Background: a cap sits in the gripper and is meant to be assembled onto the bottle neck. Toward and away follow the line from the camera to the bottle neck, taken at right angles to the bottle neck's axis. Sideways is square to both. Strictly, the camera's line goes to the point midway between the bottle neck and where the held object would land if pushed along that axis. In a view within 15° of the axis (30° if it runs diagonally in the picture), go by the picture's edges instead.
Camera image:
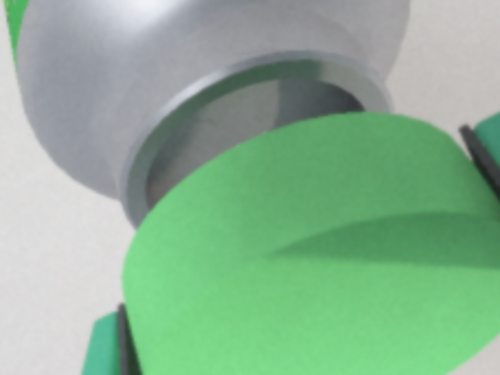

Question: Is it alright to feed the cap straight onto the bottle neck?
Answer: Yes. It's lined up and straight, so push it straight on.
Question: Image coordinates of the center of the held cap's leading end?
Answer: [291, 250]
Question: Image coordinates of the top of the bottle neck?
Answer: [257, 172]
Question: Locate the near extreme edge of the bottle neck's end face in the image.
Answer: [218, 80]
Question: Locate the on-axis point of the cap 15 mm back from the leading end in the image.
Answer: [332, 342]
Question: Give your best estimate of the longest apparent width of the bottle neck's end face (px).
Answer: 280 px
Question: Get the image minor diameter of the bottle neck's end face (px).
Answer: 176 px
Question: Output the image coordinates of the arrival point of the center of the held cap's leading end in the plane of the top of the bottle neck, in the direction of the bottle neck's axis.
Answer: [258, 171]
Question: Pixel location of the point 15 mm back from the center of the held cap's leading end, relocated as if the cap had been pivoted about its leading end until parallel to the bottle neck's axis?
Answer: [330, 343]
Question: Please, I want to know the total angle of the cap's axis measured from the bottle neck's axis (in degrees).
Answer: 0.7 degrees
